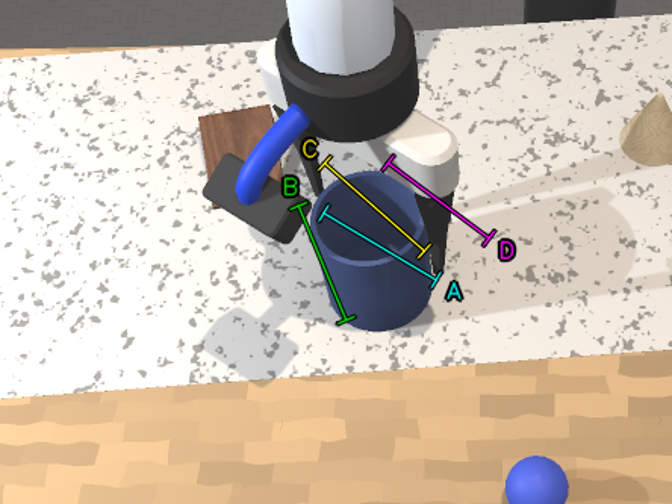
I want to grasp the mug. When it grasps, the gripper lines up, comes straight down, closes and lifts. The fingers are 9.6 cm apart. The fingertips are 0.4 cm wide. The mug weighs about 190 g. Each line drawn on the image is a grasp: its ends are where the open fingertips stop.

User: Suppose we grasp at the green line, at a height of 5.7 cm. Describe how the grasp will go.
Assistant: It slips out as the fingers close.
